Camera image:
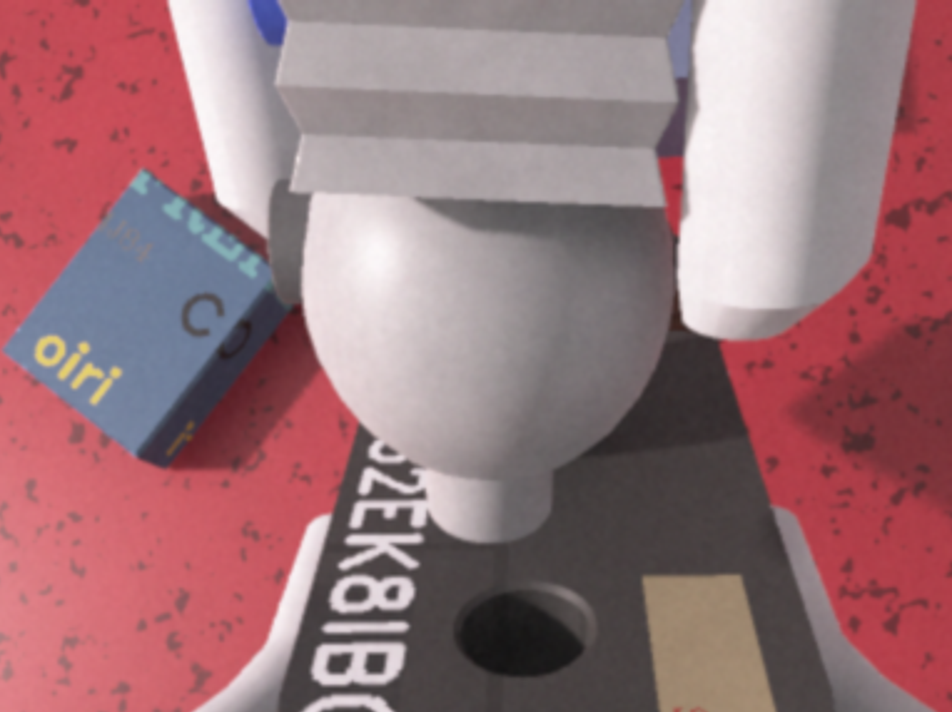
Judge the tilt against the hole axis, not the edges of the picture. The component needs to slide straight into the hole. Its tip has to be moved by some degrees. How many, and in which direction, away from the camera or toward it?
2 degrees, toward the camera.
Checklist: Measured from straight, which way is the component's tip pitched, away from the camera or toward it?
The tip is pitched 2° away from the camera.
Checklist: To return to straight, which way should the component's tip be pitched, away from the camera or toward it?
The tip should be pitched 2° toward the camera.
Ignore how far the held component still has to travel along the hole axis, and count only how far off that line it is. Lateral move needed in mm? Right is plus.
1.7 mm
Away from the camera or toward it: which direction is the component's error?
Away from the camera.
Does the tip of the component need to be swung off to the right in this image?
Yes.
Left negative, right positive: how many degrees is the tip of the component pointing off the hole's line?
-3°
